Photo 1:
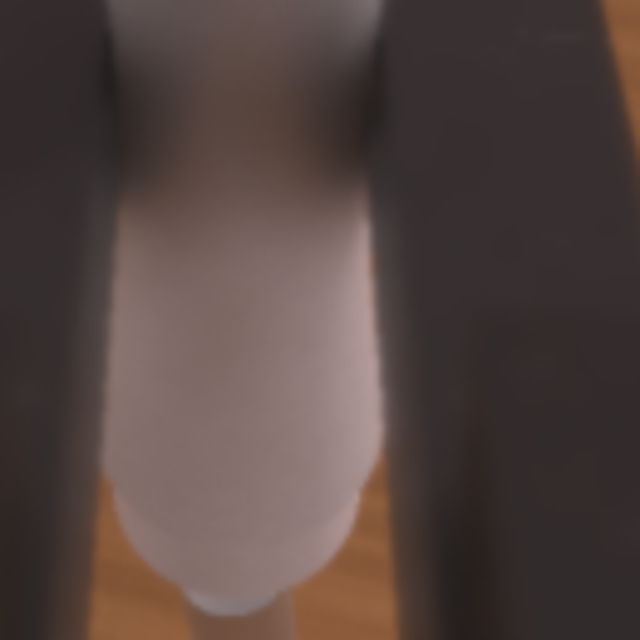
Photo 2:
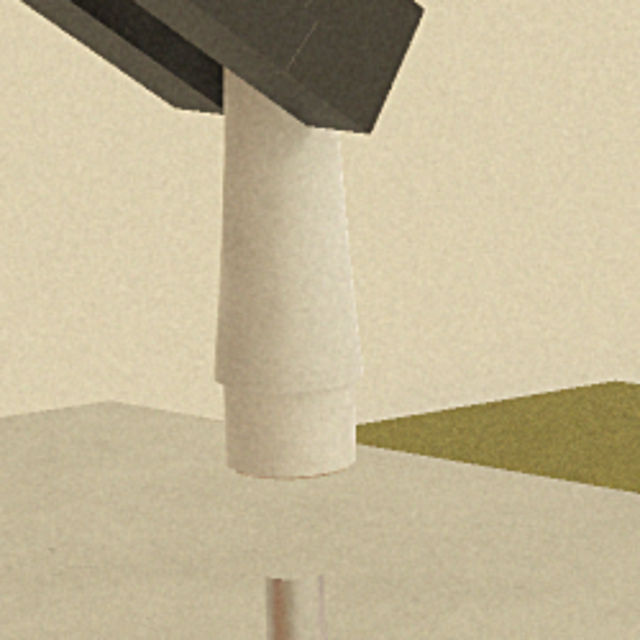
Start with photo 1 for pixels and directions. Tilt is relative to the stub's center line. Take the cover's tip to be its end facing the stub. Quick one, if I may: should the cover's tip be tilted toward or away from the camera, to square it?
Toward
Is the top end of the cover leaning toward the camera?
Yes
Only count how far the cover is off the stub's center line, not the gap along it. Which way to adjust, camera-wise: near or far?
Far.
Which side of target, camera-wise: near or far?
Near.
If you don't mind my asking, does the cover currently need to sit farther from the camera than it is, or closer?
farther
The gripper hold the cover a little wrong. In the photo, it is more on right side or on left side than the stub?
Right side
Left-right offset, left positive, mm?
-0.8 mm
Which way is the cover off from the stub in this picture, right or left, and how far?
Right, 0.8 mm
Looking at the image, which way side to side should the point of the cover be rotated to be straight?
Right
